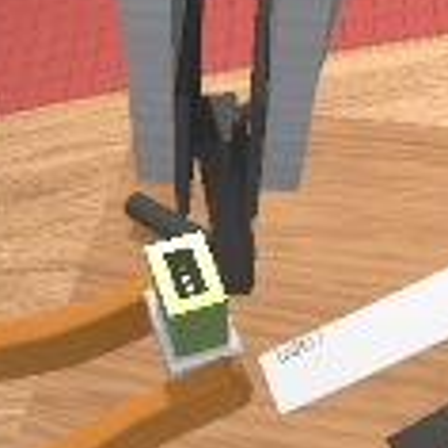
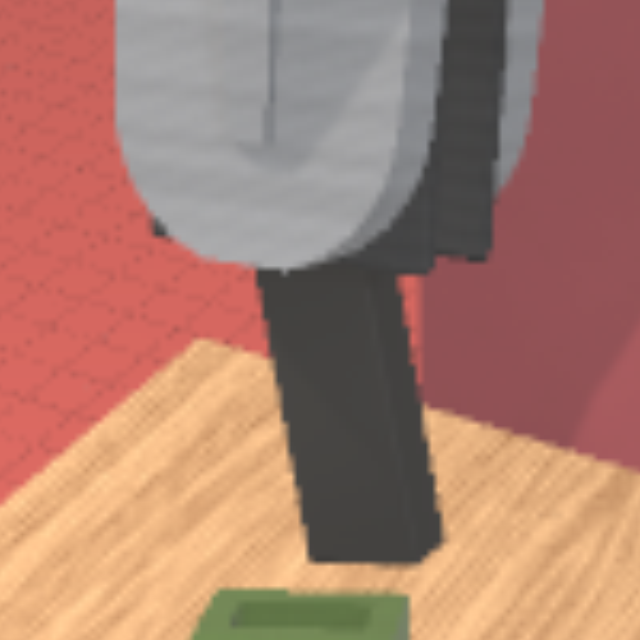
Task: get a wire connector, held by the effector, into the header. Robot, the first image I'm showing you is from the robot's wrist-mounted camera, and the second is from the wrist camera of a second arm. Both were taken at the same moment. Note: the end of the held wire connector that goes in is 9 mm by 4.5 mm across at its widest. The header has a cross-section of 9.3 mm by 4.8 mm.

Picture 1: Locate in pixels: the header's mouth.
(185, 272)
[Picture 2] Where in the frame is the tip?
(377, 553)
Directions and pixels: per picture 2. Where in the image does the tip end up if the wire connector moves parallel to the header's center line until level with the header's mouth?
(377, 578)
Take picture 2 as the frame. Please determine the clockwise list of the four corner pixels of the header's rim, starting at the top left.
(240, 599), (374, 603), (365, 630), (227, 625)
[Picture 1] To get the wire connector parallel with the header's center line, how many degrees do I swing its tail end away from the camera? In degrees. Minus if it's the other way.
-8.5
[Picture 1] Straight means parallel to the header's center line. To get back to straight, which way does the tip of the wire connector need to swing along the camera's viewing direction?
Away from the camera
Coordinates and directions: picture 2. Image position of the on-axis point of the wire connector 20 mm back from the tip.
(328, 281)
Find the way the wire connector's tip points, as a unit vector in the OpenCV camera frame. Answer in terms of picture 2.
[0.16, 0.97, 0.20]
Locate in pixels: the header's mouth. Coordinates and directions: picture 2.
(301, 614)
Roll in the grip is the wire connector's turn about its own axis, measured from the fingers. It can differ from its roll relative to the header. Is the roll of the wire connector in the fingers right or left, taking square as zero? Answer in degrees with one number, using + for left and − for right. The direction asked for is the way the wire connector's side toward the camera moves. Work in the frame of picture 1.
+1.3
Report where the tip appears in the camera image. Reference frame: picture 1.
(239, 273)
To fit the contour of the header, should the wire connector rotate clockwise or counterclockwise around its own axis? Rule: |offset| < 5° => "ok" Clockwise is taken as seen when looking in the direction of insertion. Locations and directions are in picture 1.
Counterclockwise
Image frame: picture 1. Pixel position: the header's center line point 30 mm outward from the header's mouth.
(165, 132)
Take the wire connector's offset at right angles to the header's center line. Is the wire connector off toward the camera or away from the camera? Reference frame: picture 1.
toward the camera
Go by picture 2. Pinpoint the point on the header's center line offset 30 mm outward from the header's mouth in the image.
(294, 178)
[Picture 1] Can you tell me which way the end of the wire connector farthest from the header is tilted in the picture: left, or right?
Left
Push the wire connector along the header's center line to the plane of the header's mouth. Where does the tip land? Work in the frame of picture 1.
(240, 280)
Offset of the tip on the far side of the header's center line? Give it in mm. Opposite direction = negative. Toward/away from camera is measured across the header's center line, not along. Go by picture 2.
+6.6
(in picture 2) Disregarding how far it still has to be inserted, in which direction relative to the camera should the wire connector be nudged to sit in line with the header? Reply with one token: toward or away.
toward
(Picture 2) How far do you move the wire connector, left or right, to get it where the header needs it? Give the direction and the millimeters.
5.3 mm left
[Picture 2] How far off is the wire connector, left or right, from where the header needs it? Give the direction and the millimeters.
5.3 mm right
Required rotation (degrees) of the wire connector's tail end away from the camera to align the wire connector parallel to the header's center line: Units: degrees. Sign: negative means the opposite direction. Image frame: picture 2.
+0.3
